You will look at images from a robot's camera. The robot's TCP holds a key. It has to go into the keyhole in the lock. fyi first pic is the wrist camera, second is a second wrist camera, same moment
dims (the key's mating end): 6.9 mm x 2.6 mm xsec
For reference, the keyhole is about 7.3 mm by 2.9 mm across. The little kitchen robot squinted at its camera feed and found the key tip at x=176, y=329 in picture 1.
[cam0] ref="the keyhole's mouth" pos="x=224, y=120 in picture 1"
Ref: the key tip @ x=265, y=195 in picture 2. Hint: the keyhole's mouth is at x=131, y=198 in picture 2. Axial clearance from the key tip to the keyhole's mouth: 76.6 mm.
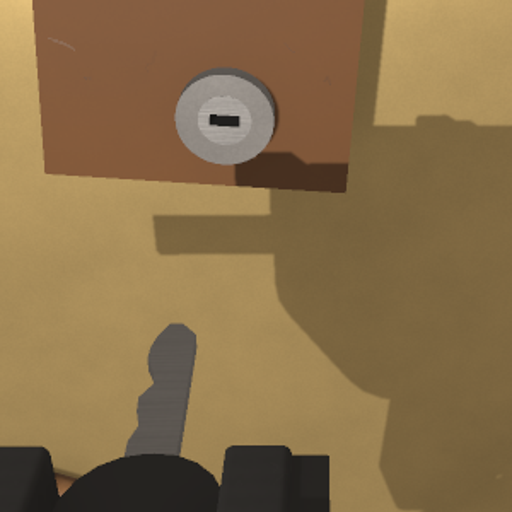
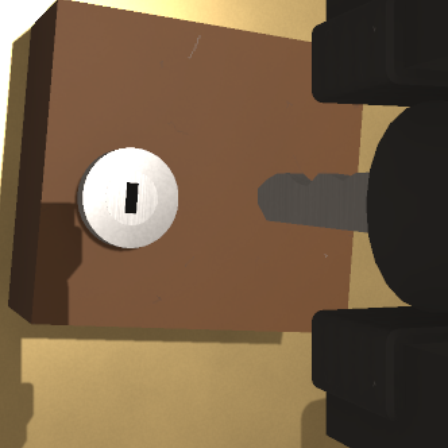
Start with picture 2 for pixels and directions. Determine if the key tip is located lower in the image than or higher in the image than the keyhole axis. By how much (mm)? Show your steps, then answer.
Tip at x=265, y=195, keyhole at x=131, y=198
Gap along the axis ≈ 76.6 mm
Pushed straight in, it lands at x=117, y=196
Its miss has a component of 1.1 px up in the image
Scale that way ≈ 4.24 px/mm
Offset = 1.1 / 4.24 = 0.3 mm
Answer: 0.3 mm higher

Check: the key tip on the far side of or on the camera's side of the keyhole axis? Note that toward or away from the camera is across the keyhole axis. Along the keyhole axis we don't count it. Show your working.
Picture 2: tip at x=265, y=195, keyhole at x=131, y=198
Picture 1: tip at x=176, y=329, keyhole at x=224, y=120
Let g be the gap along the axis, d the offset away from picture 2's camera, and s the offset downward in picture 2
s ≈ -0.3 mm
In picture 2 it looks 19.7 mm out along the axis: 0.3 g + 0.95 d = 19.7
In picture 1 it looks 35.1 mm out along the axis: 0.42 g - 0.87 d - 0.26 s = 35.1
Solving: g = 76.4 mm, d = -3.4 mm
Answer: camera's side

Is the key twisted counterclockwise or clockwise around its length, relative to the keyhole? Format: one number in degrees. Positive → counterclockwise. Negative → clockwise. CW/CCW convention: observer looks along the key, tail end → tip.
5
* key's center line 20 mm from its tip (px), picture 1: x=160, y=416
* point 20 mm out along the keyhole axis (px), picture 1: x=215, y=157
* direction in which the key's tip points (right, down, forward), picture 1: [-0.05, -0.44, 0.90]
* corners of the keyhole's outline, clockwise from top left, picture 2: x=127, y=182, x=138, y=183, x=136, y=213, x=124, y=212
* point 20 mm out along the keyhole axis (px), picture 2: x=159, y=197
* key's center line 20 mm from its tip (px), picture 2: x=338, y=200
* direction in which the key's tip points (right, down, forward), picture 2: [-0.36, -0.04, 0.93]
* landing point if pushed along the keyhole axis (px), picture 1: x=224, y=133

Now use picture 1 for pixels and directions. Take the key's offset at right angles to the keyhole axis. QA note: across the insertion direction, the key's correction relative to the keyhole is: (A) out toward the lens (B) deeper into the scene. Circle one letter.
A
